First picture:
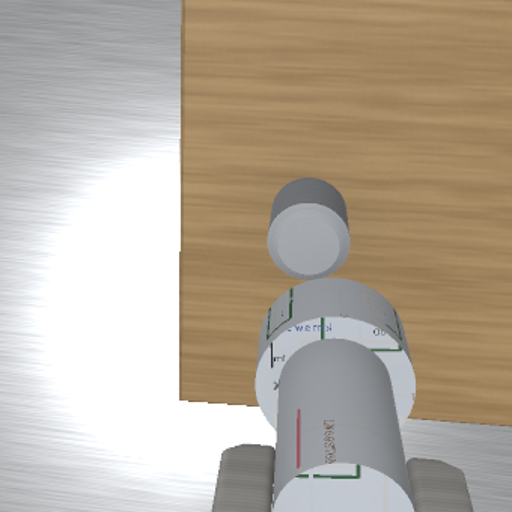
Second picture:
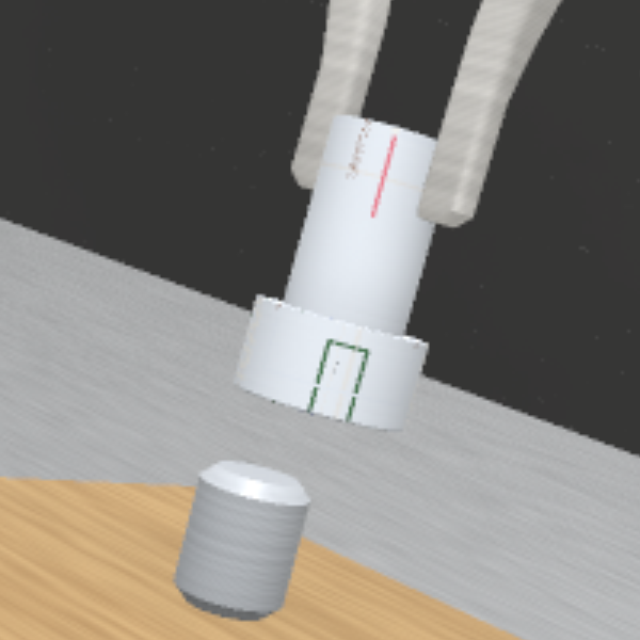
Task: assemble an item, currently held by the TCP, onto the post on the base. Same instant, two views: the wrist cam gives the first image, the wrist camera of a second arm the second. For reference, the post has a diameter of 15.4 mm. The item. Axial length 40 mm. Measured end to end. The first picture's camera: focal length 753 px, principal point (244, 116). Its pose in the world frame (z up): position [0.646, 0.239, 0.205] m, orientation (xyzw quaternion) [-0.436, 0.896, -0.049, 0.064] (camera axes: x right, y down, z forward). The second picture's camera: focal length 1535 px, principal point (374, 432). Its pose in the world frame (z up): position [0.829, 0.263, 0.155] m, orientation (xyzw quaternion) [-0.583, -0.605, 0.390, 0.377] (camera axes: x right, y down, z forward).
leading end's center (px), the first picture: (331, 342)
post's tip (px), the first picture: (308, 246)
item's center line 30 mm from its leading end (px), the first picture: (339, 463)
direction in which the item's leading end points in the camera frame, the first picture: [0.08, -0.27, 0.96]
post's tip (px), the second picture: (258, 473)
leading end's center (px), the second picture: (318, 407)
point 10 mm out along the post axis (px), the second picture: (277, 402)
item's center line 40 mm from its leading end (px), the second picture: (394, 135)
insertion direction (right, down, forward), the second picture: [-0.26, 0.96, 0.14]
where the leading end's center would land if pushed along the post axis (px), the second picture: (303, 467)
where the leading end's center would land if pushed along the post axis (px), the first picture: (330, 317)

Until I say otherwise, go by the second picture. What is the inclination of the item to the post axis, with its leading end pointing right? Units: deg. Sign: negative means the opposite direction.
-1

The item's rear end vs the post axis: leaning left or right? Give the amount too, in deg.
right, 1 degree

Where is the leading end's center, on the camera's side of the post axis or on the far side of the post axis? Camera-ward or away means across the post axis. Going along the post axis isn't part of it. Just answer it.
far side

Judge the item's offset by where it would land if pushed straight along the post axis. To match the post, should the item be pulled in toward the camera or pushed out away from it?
Pulled in

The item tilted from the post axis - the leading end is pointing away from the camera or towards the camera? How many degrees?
towards, 2 degrees

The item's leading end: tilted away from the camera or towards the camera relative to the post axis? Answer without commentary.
towards

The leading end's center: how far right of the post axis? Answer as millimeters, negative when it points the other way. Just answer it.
5.8

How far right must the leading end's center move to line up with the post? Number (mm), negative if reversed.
-5.8
